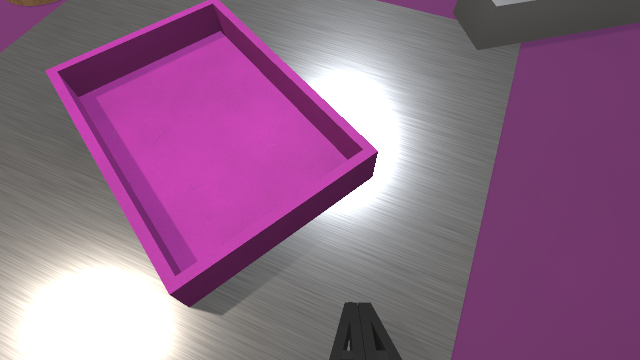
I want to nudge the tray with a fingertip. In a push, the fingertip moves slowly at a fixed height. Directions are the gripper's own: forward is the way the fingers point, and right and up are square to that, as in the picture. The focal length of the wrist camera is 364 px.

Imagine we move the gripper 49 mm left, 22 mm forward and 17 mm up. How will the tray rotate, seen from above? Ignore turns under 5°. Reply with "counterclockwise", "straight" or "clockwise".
clockwise

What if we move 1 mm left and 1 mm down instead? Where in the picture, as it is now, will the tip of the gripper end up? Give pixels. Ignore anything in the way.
(353, 312)
